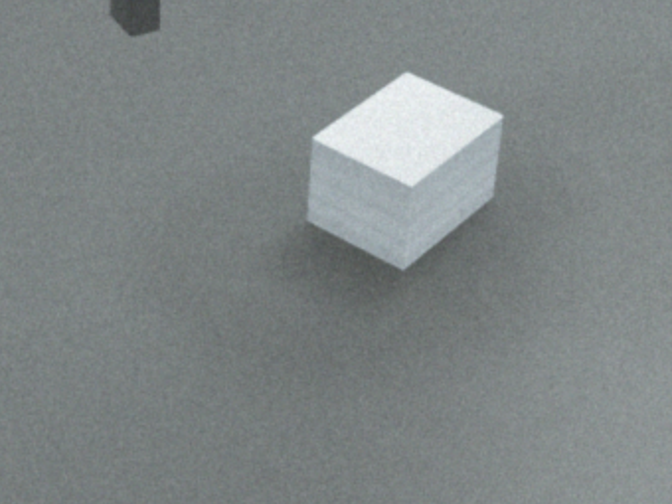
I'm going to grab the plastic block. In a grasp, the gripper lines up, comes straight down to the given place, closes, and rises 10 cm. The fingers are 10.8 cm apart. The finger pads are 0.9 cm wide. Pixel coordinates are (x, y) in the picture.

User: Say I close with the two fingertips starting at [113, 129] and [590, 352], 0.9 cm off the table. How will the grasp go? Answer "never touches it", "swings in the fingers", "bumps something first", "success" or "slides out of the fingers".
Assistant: never touches it
